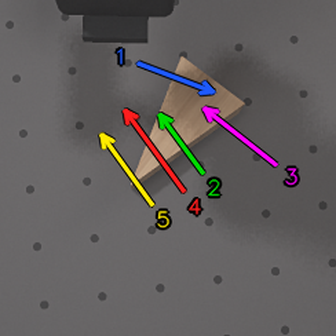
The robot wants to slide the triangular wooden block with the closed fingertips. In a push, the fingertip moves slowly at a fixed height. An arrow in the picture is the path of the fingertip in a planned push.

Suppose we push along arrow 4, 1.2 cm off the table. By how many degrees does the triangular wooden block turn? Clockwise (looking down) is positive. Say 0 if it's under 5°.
60
